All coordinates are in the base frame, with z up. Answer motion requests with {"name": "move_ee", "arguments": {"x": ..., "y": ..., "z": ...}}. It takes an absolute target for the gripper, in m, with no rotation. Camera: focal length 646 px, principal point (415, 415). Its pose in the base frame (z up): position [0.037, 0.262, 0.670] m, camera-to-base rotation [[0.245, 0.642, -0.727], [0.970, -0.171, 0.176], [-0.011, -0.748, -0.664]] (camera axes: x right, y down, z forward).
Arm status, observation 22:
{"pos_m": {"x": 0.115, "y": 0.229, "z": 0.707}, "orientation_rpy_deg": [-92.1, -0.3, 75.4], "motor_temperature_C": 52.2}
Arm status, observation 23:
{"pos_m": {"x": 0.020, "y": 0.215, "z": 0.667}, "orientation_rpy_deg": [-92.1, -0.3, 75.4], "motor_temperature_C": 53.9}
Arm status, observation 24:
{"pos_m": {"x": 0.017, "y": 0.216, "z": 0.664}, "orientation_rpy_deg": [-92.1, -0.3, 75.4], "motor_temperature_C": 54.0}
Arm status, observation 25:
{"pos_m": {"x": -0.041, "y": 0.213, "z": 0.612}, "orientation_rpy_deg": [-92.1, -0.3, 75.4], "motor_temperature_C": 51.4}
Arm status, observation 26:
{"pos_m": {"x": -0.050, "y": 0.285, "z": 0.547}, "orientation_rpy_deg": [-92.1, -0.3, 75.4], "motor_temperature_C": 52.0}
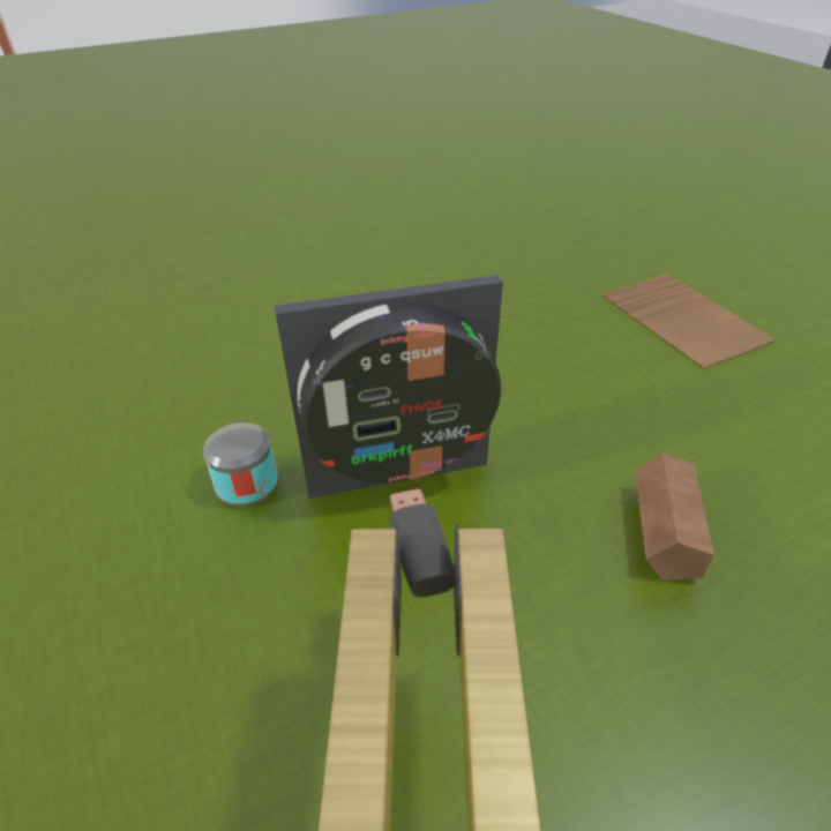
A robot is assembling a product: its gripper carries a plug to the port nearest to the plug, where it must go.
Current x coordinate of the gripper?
-0.050 m
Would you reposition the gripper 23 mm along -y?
{"name": "move_ee", "arguments": {"x": -0.050, "y": 0.262, "z": 0.547}}
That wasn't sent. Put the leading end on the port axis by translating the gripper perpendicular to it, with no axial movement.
{"name": "move_ee", "arguments": {"x": -0.050, "y": 0.285, "z": 0.547}}
